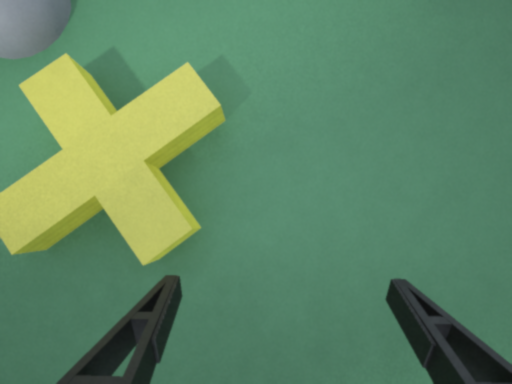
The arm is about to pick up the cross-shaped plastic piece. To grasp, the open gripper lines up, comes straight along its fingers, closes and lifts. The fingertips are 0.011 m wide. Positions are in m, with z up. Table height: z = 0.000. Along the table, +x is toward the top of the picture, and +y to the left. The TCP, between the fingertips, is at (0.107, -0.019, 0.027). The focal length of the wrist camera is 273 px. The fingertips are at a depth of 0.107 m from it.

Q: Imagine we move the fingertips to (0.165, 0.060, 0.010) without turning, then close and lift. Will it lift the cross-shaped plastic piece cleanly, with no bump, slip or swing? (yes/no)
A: yes

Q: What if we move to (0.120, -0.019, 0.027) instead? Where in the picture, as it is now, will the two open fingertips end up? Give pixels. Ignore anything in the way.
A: (182, 251) and (385, 255)

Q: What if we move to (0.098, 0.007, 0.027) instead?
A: (115, 311) and (322, 314)
